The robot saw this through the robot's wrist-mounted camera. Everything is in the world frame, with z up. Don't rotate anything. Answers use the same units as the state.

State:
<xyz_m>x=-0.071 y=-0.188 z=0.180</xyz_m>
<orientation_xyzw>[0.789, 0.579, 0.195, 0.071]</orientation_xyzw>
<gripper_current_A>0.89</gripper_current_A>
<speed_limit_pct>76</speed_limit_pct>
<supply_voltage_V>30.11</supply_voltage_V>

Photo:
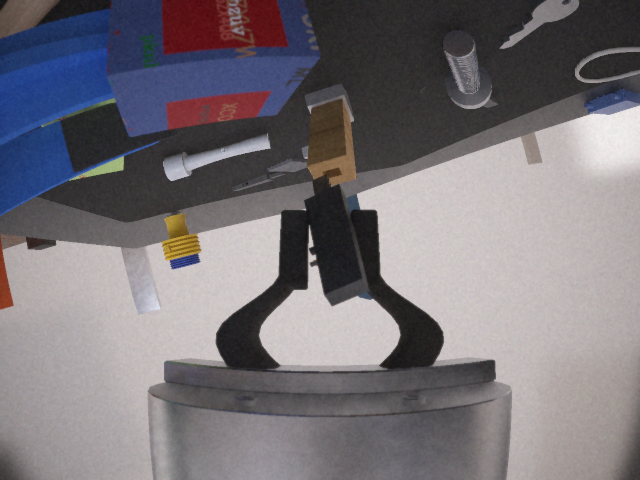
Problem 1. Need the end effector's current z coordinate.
0.180

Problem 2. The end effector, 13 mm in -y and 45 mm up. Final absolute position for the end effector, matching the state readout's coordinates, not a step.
x=-0.071 y=-0.201 z=0.225
